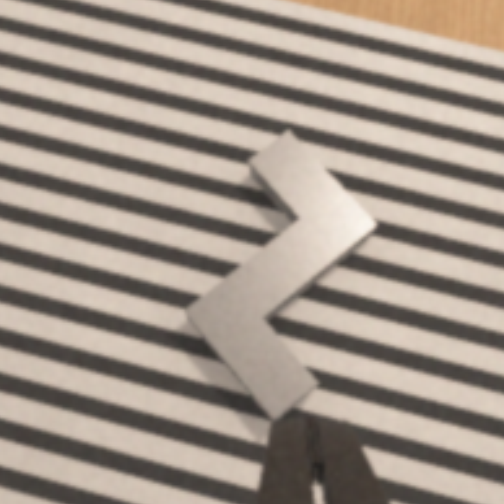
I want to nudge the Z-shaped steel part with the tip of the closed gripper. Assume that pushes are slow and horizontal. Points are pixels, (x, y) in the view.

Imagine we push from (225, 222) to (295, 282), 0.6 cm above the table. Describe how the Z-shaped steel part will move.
It slides along with almost no turn.
